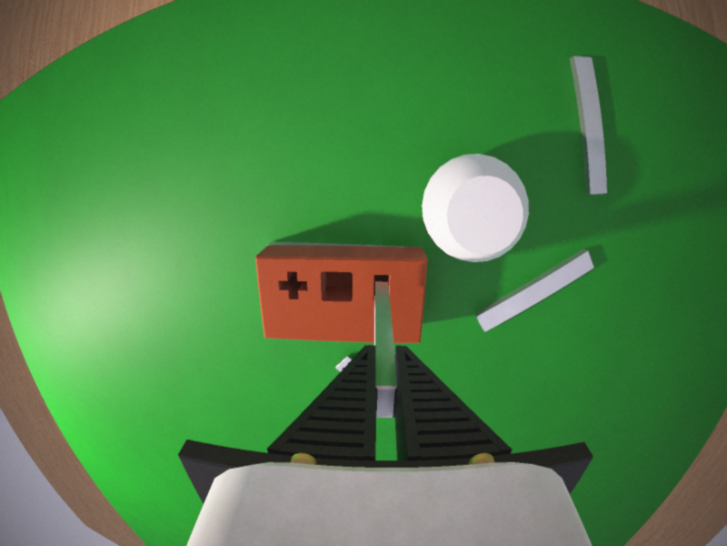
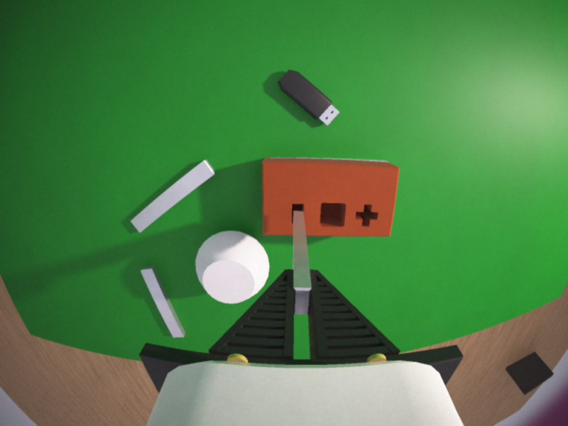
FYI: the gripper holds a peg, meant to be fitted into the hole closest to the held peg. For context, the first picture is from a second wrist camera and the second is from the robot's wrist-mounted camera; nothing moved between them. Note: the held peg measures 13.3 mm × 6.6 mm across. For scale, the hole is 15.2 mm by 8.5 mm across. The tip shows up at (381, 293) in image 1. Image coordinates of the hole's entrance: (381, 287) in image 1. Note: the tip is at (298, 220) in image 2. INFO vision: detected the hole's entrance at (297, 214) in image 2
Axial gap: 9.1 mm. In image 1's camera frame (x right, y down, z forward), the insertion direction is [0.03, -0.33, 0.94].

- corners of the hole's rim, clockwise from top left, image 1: (374, 274), (389, 275), (388, 300), (373, 300)
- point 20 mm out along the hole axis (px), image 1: (382, 302)
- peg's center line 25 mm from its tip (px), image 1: (382, 313)
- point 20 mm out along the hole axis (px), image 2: (297, 225)
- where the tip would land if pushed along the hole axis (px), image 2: (297, 215)
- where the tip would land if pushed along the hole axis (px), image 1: (381, 286)

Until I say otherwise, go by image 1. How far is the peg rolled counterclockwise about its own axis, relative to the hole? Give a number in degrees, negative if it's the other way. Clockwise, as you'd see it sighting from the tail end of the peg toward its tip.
0
